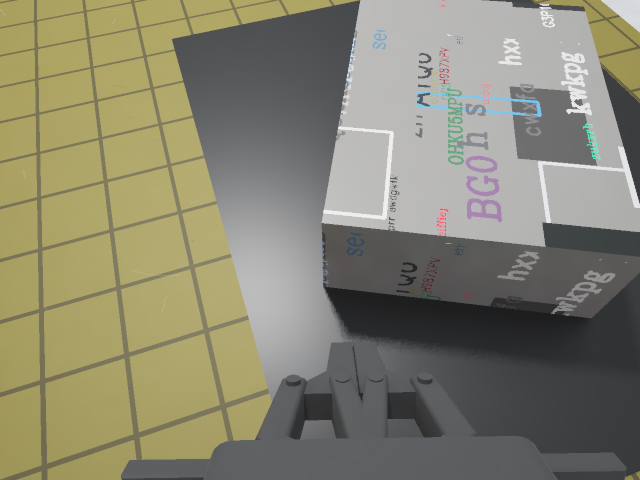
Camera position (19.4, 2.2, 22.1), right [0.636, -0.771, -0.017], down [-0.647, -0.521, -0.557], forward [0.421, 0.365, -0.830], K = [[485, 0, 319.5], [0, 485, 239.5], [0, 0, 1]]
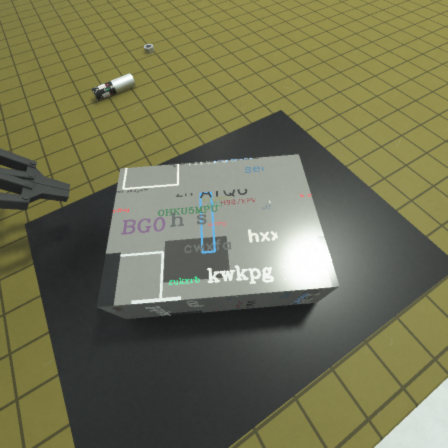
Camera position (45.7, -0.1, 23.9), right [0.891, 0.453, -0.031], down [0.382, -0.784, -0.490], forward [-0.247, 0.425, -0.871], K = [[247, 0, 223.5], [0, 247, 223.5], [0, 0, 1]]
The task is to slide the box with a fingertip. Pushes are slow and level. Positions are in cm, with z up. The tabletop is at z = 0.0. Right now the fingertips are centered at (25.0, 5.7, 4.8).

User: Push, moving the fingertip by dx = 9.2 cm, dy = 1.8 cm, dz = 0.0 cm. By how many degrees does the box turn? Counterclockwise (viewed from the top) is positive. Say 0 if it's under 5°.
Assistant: 0

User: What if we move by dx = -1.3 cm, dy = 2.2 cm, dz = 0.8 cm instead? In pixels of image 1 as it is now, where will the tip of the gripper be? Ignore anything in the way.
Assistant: (285, 335)

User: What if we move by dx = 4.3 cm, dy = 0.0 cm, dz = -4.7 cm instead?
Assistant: (401, 323)

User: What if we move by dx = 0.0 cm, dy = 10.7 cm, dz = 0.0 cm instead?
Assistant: (164, 209)

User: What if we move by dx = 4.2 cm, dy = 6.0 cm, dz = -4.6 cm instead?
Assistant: (308, 258)

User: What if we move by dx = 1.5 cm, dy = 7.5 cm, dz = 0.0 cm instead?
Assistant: (238, 224)

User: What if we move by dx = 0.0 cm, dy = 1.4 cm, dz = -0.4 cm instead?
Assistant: (322, 334)

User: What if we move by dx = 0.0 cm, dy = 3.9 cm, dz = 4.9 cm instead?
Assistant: (259, 221)

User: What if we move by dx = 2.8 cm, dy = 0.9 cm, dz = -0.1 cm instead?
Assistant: (375, 290)
